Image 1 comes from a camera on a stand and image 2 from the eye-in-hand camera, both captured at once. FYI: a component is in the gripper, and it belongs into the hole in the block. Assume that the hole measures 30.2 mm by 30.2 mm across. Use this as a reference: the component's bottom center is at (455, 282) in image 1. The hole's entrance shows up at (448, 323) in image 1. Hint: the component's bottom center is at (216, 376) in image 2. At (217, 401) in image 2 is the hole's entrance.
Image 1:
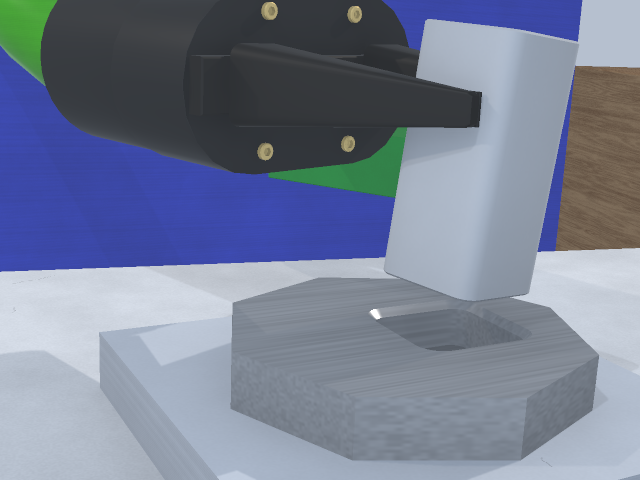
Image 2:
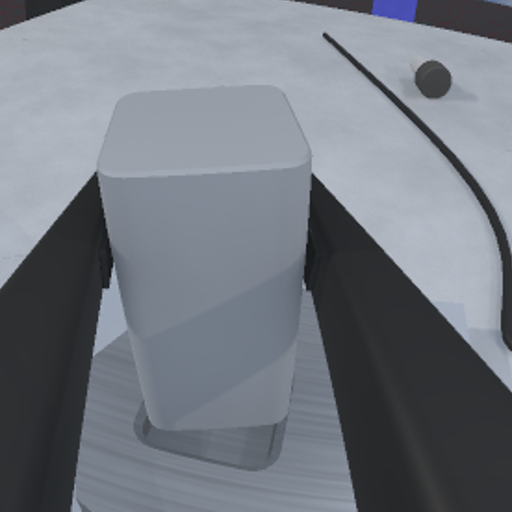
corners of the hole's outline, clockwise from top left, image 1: (368, 312), (461, 300), (531, 335), (432, 350)
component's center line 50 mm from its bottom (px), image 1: (491, 88)
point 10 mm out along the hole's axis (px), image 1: (451, 286)
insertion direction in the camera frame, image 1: [-0.04, 0.97, 0.24]
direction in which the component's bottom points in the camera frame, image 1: [-0.15, 0.97, 0.20]
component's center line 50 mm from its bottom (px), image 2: (206, 198)
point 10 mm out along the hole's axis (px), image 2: (221, 380)
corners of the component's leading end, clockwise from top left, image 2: (156, 333), (271, 327), (287, 421), (150, 429)
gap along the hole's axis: 11.0 mm
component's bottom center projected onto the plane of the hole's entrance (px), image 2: (213, 399)
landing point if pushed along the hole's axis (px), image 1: (452, 323)
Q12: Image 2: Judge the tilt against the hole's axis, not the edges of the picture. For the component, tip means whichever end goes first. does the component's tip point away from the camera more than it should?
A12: no
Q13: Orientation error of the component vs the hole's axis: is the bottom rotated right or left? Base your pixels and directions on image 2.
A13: right
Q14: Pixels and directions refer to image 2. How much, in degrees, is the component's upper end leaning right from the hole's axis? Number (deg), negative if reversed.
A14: -6.1
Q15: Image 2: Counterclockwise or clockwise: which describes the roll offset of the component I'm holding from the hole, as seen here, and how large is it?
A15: Counterclockwise, 16.2°.
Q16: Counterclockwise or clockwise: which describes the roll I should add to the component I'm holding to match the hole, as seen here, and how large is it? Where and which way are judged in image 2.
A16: Clockwise, 16.2°.
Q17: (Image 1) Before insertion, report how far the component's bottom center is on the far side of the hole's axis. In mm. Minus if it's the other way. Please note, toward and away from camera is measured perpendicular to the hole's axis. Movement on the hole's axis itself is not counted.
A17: 0.6
